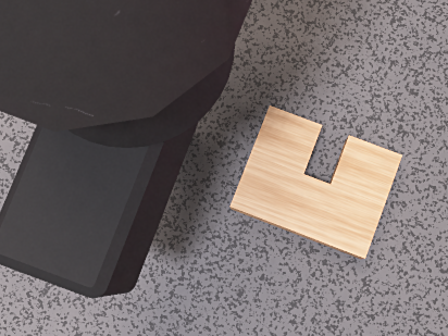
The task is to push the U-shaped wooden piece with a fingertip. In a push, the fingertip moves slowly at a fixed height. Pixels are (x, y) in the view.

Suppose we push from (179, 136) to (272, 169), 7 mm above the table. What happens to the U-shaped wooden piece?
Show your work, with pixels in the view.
In the view, it goes mostly right.
The center of mass is at (314, 185).
The push's line passes through the center of mass.
Pushing right, through the center of mass, slides it with almost no turn.
Answer: It slides along with almost no turn.
